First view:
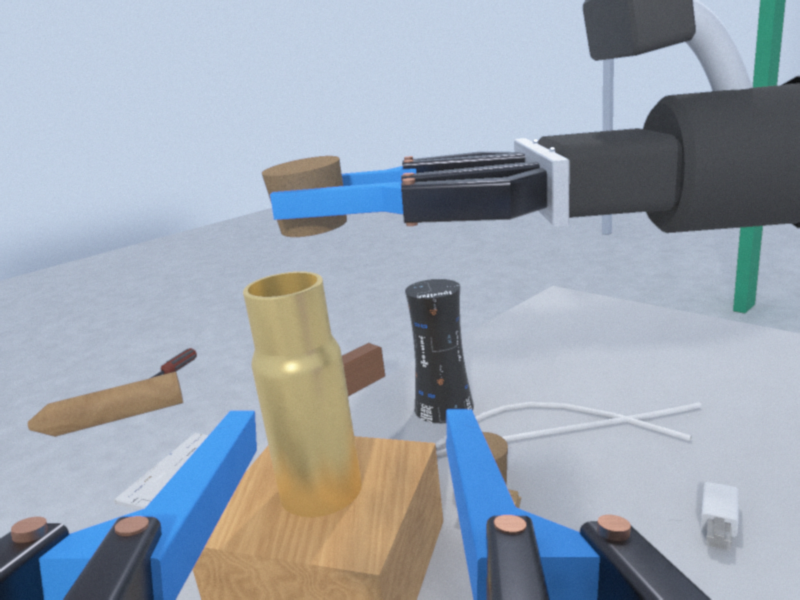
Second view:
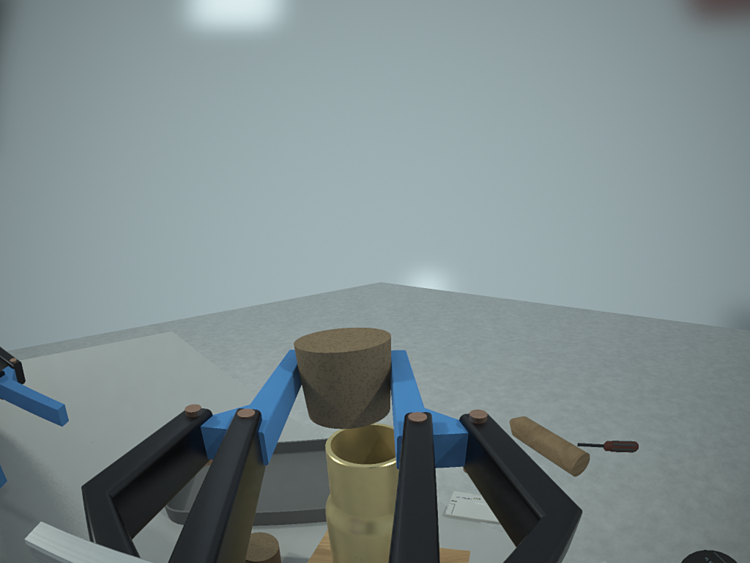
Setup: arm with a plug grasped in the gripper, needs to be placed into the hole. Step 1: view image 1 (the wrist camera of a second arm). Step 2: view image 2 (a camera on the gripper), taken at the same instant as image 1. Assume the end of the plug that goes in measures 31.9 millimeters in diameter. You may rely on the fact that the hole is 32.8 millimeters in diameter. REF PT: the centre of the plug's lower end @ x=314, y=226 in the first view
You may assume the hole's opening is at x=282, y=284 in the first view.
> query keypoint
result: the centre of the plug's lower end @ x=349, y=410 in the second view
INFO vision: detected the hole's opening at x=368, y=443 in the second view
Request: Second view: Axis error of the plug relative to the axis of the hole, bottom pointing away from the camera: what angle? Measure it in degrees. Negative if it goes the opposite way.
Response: -3
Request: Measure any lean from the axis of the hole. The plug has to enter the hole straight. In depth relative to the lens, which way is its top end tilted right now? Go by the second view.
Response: Away from the lens
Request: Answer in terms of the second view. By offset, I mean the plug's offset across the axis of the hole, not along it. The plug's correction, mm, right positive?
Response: 6.7 mm
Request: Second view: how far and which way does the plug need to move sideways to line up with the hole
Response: 6.7 mm right
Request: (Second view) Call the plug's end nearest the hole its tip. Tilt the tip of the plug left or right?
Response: Left
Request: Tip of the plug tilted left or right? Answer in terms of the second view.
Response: Right
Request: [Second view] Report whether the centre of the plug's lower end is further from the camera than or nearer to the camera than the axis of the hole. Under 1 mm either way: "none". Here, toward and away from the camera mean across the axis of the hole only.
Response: nearer
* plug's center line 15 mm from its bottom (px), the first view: x=306, y=193
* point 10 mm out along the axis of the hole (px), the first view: x=279, y=263
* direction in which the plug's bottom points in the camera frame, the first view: [0.16, 0.91, 0.39]
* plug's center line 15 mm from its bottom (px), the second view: x=345, y=372
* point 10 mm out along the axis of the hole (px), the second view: x=367, y=423
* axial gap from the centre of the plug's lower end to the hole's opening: 27.2 mm
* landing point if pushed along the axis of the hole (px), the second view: x=353, y=469
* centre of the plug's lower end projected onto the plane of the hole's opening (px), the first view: x=323, y=283
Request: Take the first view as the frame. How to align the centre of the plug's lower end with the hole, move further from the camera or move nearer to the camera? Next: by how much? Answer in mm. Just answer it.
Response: 9.4 mm further
